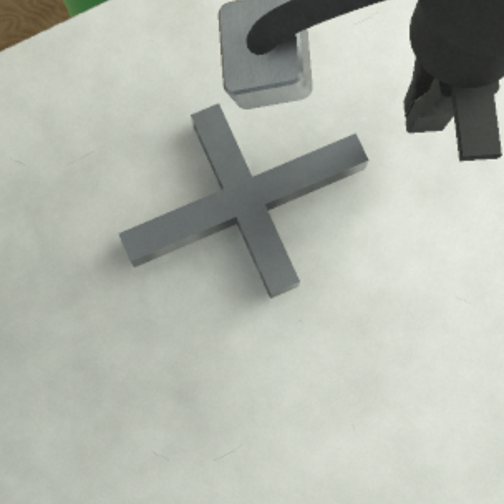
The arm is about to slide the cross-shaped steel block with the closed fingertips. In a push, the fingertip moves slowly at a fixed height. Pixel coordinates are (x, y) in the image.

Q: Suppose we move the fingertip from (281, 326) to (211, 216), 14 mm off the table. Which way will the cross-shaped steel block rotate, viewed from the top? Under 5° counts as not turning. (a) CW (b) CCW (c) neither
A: a
